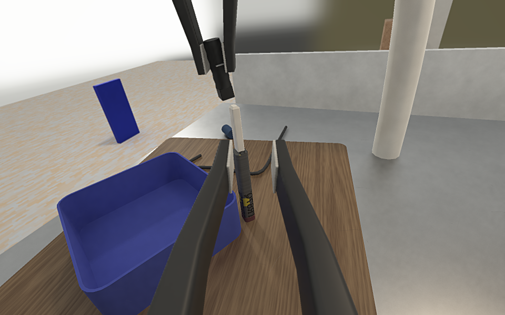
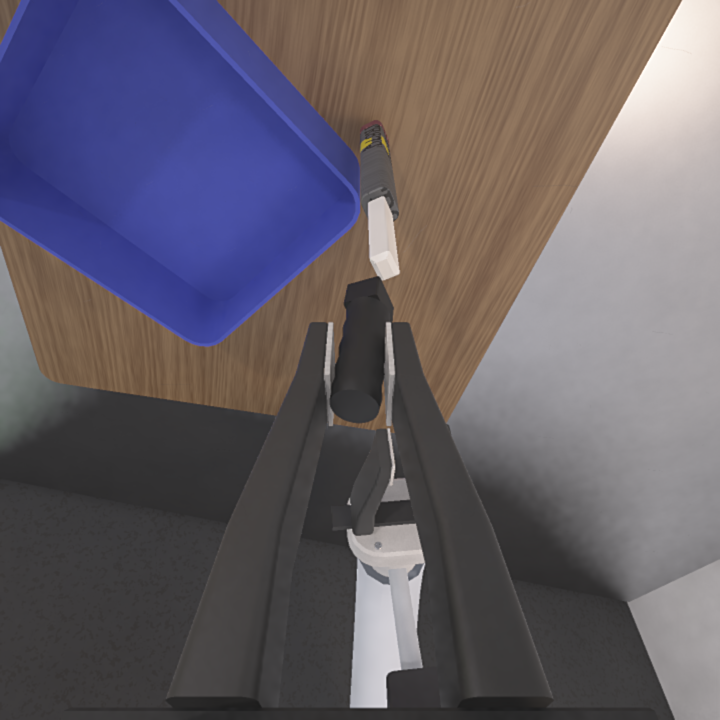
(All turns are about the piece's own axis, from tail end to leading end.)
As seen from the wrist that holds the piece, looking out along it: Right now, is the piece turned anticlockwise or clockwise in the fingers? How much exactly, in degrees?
anticlockwise, 23°
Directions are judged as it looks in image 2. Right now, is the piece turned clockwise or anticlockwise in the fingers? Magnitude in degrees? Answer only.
anticlockwise, 23°
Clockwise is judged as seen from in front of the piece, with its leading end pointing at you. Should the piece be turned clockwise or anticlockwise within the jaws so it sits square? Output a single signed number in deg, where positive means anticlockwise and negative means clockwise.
+23
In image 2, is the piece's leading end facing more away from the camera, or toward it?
away
